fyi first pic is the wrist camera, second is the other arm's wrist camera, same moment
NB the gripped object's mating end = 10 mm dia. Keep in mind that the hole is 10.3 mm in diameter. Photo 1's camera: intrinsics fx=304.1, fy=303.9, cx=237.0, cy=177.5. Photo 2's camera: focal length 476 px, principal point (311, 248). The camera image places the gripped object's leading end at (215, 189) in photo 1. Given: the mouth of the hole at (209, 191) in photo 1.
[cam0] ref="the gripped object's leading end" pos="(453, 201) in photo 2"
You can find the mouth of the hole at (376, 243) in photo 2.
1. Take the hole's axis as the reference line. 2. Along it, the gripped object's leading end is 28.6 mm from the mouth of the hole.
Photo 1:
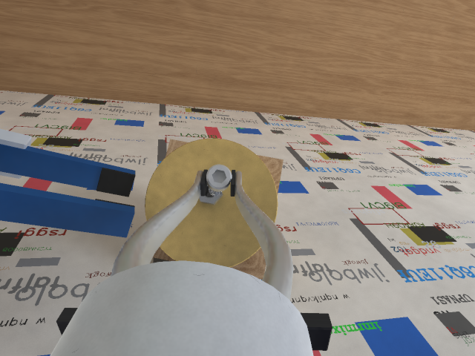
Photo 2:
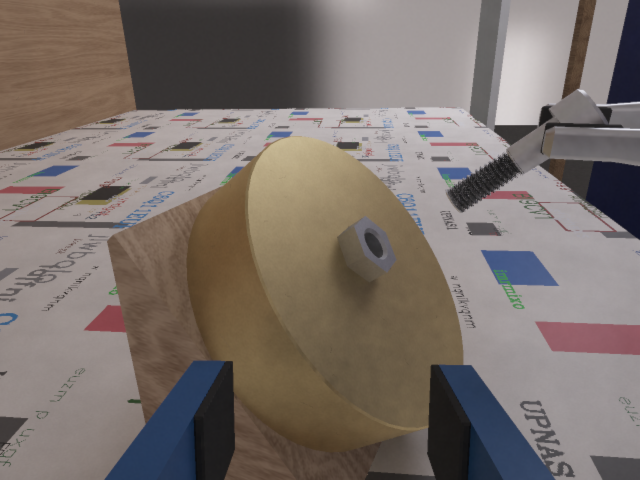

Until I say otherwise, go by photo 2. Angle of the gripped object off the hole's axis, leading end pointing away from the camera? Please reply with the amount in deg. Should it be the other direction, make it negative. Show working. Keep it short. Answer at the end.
If it were straight, the gripped object would be seen about 72° from end-on
It's seen about 80° from end-on
Its rear end leans 80 - 72 = 8° away from the camera, so its leading end points towards the camera
Final answer: -8

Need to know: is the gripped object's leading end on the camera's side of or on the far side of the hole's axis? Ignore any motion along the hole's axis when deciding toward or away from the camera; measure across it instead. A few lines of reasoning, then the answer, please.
Leading end at (453, 201), hole at (376, 243)
Gap along the axis ≈ 28.6 mm
Pushed straight in, it lands at (387, 241)
Its miss has a component of 10.6 px away from the camera
Scale that way ≈ 1.27 px/mm
Offset = 10.6 / 1.27 = 8.3 mm
Final answer: far side

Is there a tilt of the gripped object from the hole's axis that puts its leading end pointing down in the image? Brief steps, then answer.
Leading end at (453, 201)
30 mm back along its center line: (537, 146)
If it were straight, that would be at (539, 150)
The difference has a component of 4.0 px up in the image
At about 3.31 px/mm, that's 4.0 / 3.31 = 1.2 mm
Its rear end leans asin(1.2 / 30) = 2° that way, so its leading end points down in the image
Final answer: yes
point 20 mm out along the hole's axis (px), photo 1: (206, 186)
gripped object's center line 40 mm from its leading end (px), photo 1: (218, 179)
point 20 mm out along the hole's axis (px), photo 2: (422, 215)
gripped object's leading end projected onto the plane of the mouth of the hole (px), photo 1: (218, 195)
